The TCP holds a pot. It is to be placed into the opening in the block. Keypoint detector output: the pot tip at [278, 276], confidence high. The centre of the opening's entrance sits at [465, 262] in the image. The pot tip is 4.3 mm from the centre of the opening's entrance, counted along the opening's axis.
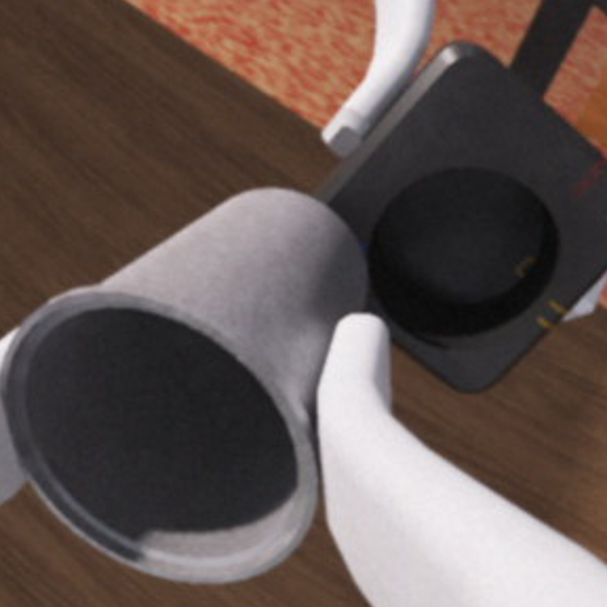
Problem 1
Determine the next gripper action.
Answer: Tilt the pot's tail end 3° right, pivoting on its tip. Shift the pot 32.5 mm right and 9.4 mm closer to the camera. Then push it straight in.

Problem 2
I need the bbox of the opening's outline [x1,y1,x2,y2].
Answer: [367, 167, 562, 350]

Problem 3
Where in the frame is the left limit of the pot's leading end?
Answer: [195, 252]

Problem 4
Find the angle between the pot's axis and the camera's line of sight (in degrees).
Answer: 26

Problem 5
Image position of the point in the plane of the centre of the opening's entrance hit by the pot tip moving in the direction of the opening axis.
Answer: [283, 268]
